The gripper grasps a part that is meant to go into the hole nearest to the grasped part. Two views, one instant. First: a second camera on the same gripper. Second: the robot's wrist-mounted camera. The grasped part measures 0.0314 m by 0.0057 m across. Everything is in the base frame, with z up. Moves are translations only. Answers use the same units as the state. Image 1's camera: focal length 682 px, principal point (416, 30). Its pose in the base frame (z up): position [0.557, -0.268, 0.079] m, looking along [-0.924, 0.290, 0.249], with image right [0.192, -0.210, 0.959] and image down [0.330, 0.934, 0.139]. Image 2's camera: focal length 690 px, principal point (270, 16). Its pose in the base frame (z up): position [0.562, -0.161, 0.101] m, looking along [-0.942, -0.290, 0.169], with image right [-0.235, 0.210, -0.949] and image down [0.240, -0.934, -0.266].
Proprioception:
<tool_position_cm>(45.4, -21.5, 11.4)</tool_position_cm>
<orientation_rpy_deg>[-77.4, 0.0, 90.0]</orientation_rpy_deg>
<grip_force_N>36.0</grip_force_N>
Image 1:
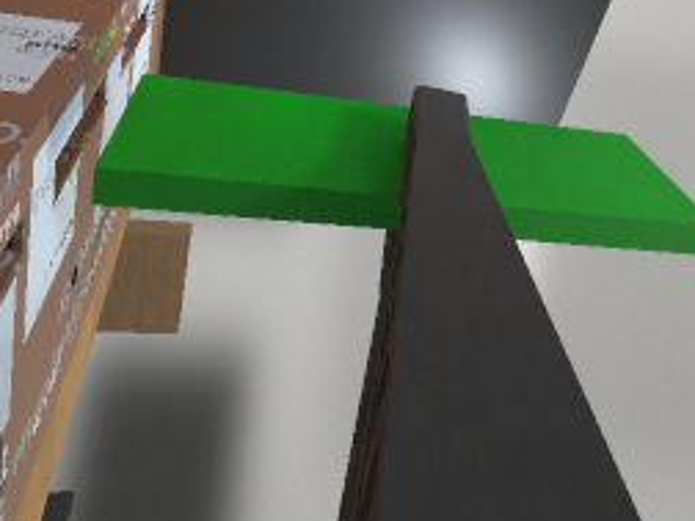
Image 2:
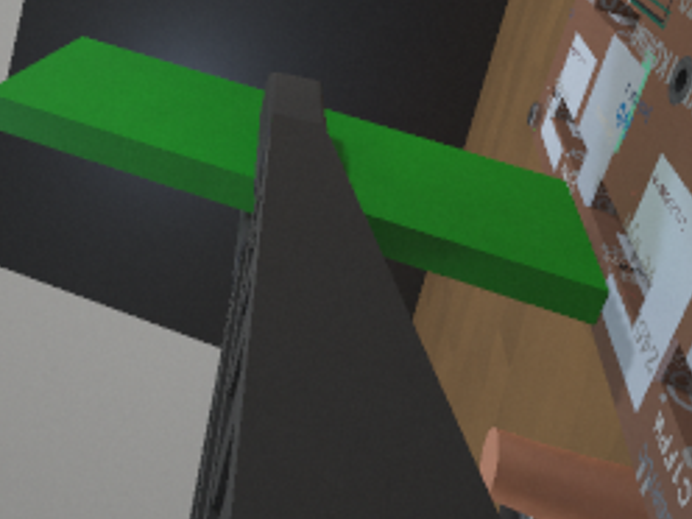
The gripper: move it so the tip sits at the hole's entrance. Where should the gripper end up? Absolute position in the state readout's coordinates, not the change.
(45.2, -21.4, 10.9)
